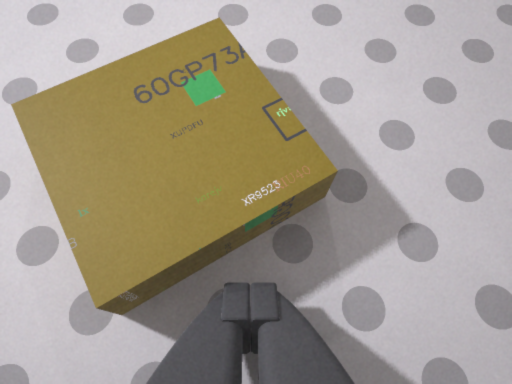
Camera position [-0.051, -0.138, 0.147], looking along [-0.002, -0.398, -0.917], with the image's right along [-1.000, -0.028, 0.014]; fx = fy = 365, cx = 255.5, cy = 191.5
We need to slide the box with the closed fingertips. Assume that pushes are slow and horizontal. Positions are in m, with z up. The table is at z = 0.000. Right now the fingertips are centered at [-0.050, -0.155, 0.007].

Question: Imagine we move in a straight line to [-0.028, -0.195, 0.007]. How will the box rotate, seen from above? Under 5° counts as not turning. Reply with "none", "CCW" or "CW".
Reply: none

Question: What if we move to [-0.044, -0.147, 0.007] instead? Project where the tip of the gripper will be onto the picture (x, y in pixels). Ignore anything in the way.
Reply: [230, 321]

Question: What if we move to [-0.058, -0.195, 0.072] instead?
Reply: [287, 100]
